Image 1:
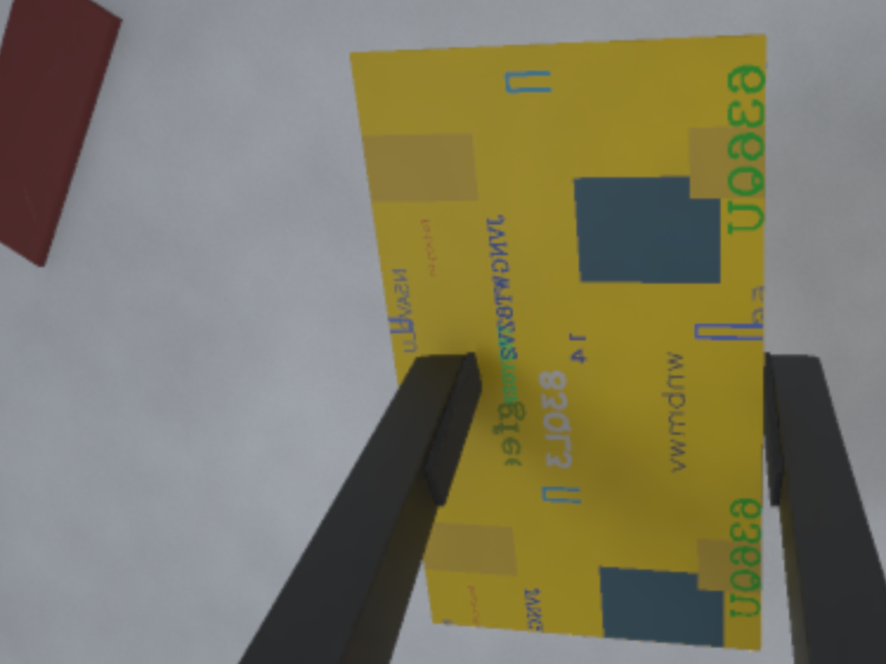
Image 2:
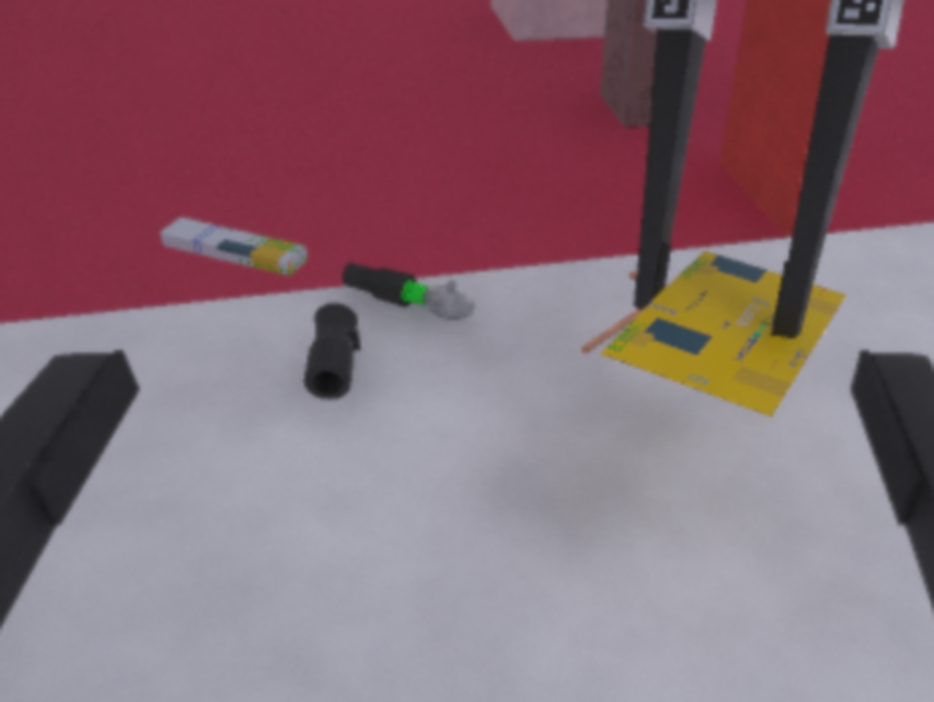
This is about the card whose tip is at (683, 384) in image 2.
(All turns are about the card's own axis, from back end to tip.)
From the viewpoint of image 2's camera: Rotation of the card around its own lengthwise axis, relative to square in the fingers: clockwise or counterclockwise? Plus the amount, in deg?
Clockwise, 9°
